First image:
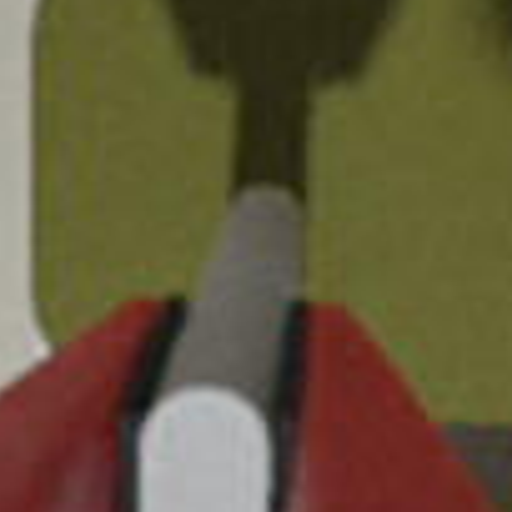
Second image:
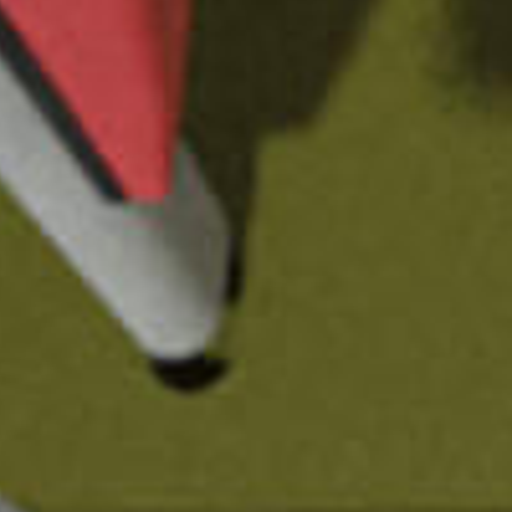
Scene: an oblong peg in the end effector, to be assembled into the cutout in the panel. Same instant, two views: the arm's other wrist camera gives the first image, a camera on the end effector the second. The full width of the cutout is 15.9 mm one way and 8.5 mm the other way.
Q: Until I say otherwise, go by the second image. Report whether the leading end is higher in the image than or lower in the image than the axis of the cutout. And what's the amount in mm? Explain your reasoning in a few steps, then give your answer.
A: Leading end at x=180, y=275, cutout at x=195, y=313
Gap along the axis ≈ 7.7 mm
Pushed straight in, it lands at x=199, y=303
Its miss has a component of 10.4 px toward the top of the picture
Scale that way ≈ 9.94 px/mm
Offset = 10.4 / 9.94 = 1.0 mm
Final answer: 1.0 mm higher
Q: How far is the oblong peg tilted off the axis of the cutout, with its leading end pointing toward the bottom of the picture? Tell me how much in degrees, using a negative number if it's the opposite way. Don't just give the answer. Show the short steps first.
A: Leading end at x=180, y=275
10 mm back along its center line: x=153, y=236
If it were straight, that would be at x=153, y=236
The difference has a component of 0.0 px toward the top of the picture
At about 10.87 px/mm, that's 0.0 / 10.87 = 0.0 mm
Its rear end leans asin(0.0 / 10) = 0° that way
Final answer: 0
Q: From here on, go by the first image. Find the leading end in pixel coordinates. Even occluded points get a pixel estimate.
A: x=262, y=263
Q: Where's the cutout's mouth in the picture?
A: x=264, y=256
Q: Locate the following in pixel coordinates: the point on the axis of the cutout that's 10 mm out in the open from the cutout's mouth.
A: x=259, y=278
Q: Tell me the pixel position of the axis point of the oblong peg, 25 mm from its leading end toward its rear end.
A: x=246, y=328
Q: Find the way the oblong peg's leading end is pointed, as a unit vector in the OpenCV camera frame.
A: [-0.04, -0.16, 0.99]
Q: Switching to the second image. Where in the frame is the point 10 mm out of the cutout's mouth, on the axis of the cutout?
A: x=170, y=278
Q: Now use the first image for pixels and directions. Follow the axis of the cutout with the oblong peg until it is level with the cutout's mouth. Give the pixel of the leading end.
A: x=266, y=246
